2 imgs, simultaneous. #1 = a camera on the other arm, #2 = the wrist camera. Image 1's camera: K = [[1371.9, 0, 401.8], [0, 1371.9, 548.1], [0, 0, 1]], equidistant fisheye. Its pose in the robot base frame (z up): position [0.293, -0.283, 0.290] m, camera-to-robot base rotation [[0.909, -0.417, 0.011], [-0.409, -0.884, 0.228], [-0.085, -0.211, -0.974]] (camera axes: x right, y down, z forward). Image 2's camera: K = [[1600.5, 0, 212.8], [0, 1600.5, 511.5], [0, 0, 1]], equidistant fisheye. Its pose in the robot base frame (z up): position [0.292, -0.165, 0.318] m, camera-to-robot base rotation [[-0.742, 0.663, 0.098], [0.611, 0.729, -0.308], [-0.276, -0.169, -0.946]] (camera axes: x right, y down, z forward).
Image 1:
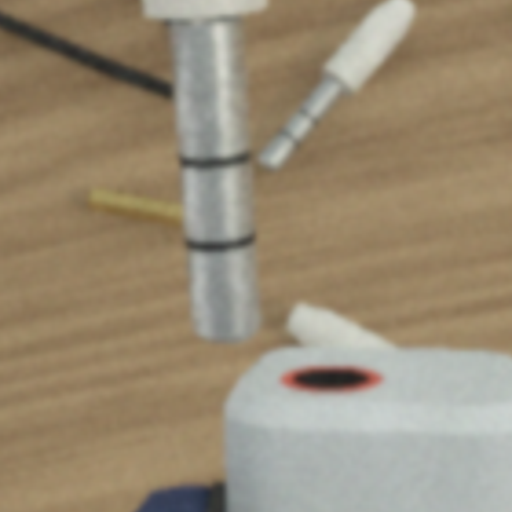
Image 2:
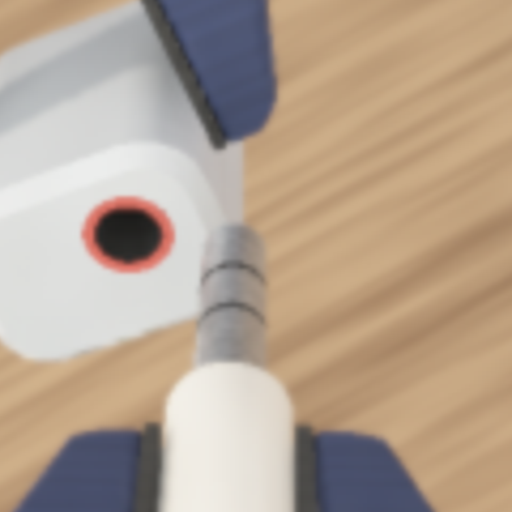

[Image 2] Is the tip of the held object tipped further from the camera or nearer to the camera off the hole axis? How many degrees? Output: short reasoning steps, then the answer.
Tip at x=234, y=247
30 mm back along its center line: x=229, y=415
If it were straight, that would be at x=235, y=449
The difference has a component of 31.9 px nearer to the camera
At about 9.09 px/mm, that's 31.9 / 9.09 = 3.5 mm
Its rear end leans asin(3.5 / 30) = 7° that way, so its tip points further from the camera
=> 7 degrees further
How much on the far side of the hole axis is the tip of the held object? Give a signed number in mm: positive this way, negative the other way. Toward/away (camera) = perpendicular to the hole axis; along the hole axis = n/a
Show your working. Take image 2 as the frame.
Image 2: tip at x=234, y=247, hole at x=128, y=235
Image 1: tip at x=227, y=335, hole at x=331, y=378
Let g be the gap along the axis, d the offset away from image 2's camera, and s the offset to the right in image 2
s ≈ 10.6 mm
In image 2 it looks 0.3 mm out along the axis: 0.56 g + 0.83 d - 0.05 s = 0.3
In image 1 it looks 4.0 mm out along the axis: 0.96 g + 0.23 d + 0.14 s = 4.0
Solving: g = 2.8 mm, d = -0.9 mm
=> -0.9
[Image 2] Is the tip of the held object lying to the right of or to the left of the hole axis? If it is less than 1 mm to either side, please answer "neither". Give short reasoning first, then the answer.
Tip at x=234, y=247, hole at x=128, y=235
Gap along the axis ≈ 2.9 mm
Pushed straight in, it lands at x=234, y=231
Its miss has a component of 105.9 px to the right
Scale that way ≈ 10.02 px/mm
Offset = 105.9 / 10.02 = 10.6 mm
=> Right
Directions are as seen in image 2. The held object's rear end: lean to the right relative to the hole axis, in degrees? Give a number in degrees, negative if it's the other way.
-1
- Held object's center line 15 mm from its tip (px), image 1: x=215, y=177
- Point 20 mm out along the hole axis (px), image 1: x=331, y=155
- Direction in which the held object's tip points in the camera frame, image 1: [0.02, 0.87, 0.49]
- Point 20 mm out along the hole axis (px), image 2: x=117, y=358
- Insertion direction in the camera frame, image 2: [0.01, -0.69, 0.72]
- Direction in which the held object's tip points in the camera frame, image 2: [0.03, -0.60, 0.80]
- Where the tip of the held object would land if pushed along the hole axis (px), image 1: x=228, y=366
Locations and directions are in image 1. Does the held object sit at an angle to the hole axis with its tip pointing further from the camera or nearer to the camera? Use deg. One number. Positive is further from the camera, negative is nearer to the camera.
6
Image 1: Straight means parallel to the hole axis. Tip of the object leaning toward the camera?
No
